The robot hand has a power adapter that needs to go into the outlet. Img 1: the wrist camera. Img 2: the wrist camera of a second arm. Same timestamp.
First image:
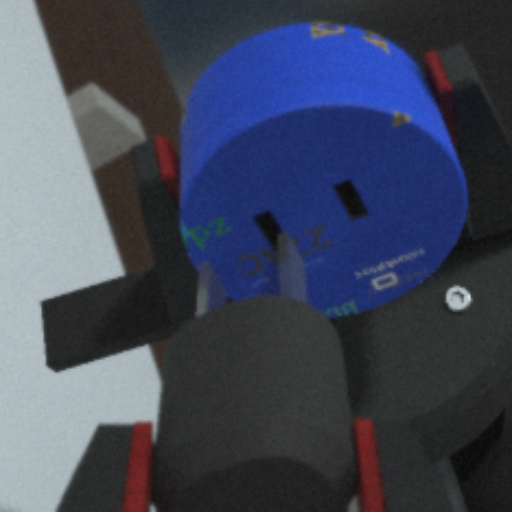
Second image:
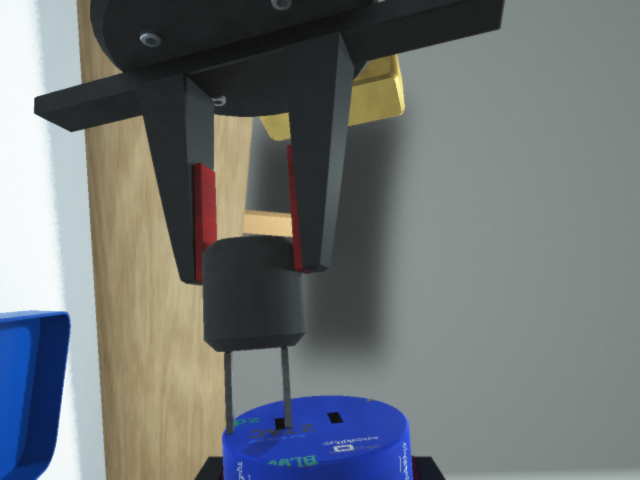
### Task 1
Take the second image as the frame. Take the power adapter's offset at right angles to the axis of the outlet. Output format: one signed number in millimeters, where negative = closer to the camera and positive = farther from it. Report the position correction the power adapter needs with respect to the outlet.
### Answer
4.2
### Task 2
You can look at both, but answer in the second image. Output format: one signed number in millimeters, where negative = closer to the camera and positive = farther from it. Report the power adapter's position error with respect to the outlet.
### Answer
-4.2
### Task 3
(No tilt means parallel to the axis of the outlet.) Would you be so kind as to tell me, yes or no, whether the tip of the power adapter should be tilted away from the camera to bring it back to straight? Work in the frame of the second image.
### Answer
Yes
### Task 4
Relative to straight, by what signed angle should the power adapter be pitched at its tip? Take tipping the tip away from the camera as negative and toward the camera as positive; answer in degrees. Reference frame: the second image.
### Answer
-8°
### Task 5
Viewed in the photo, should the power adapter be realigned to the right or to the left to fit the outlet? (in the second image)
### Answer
Right
